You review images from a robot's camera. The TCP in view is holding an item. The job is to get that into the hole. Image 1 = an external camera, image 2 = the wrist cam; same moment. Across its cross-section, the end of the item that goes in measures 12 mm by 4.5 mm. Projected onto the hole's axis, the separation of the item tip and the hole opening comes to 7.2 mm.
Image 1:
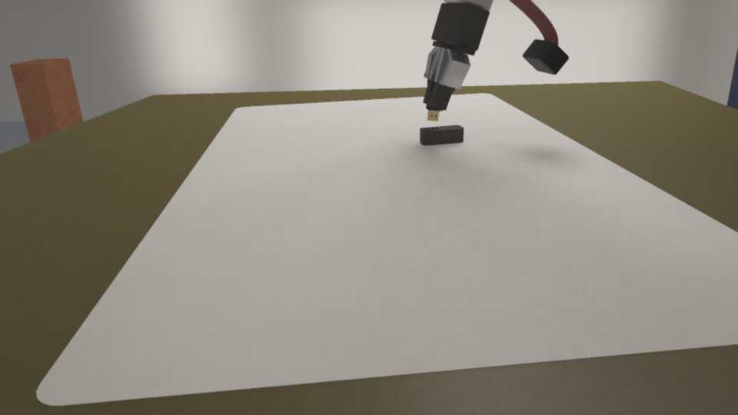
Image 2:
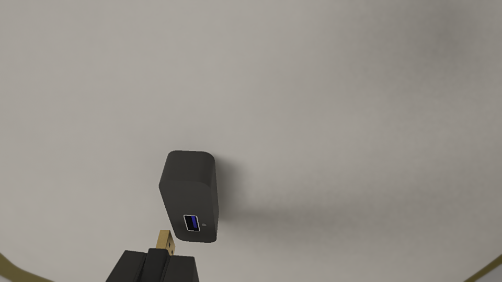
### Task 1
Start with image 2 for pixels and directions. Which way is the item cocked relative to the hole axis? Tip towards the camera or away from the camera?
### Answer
Away
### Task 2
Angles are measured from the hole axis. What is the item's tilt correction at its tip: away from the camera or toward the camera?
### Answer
The tip needs 10° toward the camera.
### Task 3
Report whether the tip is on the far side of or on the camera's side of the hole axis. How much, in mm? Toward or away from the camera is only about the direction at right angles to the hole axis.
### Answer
4.7 mm to the far side
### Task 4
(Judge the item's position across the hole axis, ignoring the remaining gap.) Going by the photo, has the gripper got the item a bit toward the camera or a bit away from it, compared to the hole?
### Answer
A bit away from the camera, 4.7 mm.
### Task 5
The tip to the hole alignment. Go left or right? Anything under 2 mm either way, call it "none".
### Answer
Right
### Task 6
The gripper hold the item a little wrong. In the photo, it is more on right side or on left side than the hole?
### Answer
Left side
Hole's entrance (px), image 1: (436, 128)
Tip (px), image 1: (432, 120)
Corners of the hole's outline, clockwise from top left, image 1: (430, 128), (441, 127), (443, 128), (432, 129)
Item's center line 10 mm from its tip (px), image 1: (433, 111)
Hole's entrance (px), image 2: (192, 223)
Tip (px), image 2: (168, 238)
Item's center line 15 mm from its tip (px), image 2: (161, 266)
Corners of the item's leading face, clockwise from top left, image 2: (160, 229), (170, 229), (175, 246), (166, 246)
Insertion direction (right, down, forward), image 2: [0.00, -0.66, 0.75]
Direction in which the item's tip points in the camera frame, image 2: [-0.04, -0.52, 0.85]
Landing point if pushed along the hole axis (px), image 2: (170, 224)
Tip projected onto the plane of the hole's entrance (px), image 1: (432, 126)
